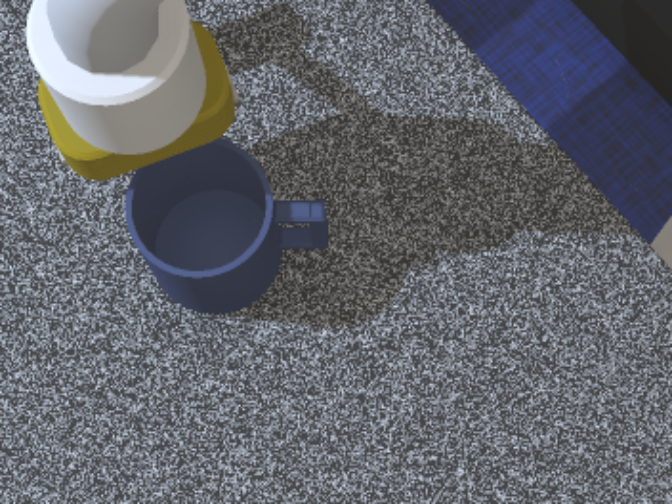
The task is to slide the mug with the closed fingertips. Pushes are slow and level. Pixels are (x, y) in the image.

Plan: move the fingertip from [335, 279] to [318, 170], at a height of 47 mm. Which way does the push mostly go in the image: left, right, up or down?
up

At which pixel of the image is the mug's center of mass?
[220, 231]

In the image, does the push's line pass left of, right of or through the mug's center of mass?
Right of it

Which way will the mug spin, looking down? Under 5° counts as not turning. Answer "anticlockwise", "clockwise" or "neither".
anticlockwise
